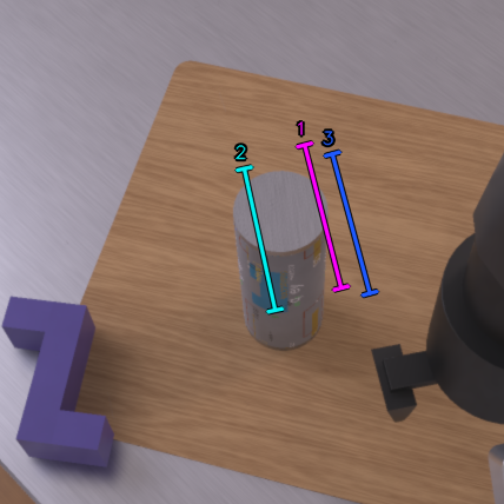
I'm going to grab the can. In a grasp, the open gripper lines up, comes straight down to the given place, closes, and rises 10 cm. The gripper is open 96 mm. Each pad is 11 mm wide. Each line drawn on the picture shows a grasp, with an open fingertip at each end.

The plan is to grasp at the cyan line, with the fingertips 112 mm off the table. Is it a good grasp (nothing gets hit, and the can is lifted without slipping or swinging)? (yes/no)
yes
